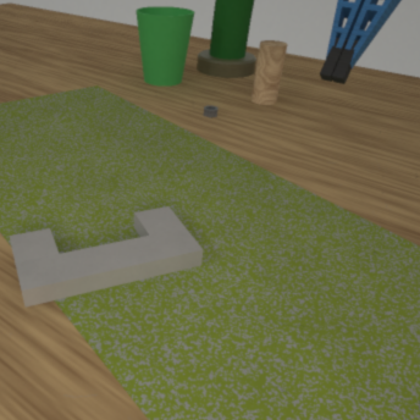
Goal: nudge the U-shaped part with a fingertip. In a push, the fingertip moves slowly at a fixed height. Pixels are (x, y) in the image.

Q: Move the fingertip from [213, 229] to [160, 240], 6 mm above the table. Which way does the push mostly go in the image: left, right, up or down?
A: left

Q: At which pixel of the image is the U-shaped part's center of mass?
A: [107, 255]

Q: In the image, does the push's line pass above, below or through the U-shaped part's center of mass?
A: Through it

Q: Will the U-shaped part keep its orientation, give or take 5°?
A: Yes.
